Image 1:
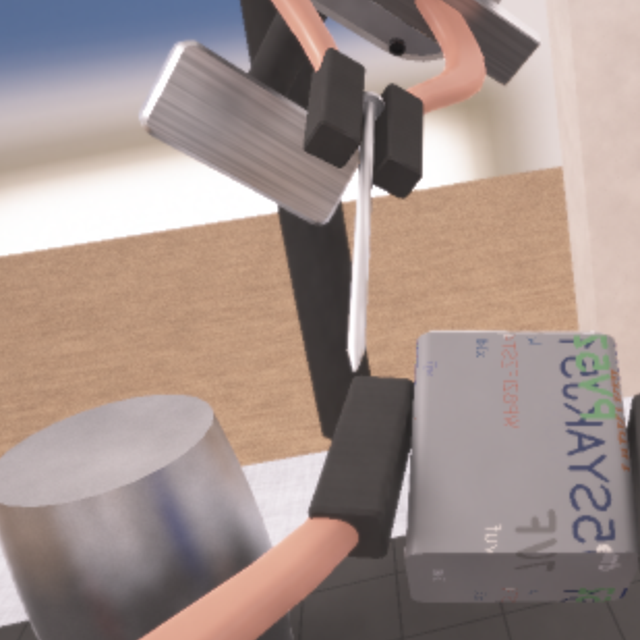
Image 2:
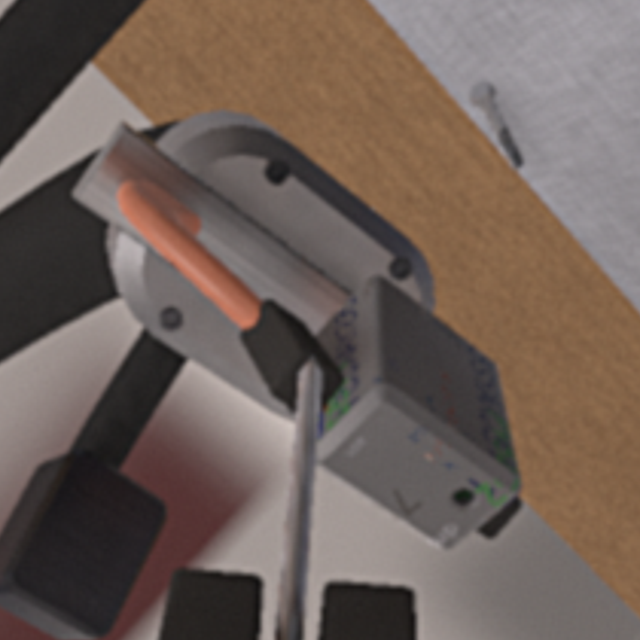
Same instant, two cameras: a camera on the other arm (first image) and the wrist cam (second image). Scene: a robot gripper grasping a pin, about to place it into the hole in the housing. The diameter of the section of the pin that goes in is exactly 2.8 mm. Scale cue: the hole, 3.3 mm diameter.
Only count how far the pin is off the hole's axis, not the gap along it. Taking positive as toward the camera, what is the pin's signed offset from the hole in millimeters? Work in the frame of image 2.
+26.3 mm
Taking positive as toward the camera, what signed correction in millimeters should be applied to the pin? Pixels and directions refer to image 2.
-26.3 mm
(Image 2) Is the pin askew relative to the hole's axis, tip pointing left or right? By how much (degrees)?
1.2° right
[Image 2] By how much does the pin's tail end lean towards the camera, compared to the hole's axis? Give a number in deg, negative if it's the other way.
2.8
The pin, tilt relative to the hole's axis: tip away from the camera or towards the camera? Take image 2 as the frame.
Away
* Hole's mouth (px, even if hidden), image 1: (564, 366)
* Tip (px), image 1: (355, 371)
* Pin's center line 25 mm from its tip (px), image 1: (361, 255)
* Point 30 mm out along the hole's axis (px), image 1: (553, 224)
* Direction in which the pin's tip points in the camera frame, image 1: [0.08, 0.81, -0.58]
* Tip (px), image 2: (312, 360)
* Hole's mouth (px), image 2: (464, 499)
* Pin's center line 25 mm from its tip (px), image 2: (303, 466)
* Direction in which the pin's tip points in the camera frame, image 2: [0.04, -0.61, 0.79]
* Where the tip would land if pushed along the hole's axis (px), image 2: (312, 352)
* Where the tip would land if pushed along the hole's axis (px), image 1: (353, 382)
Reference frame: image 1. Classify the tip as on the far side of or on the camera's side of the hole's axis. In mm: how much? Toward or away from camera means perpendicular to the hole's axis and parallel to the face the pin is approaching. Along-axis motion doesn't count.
5.4 mm to the far side
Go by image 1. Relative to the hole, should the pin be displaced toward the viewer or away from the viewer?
Toward the viewer
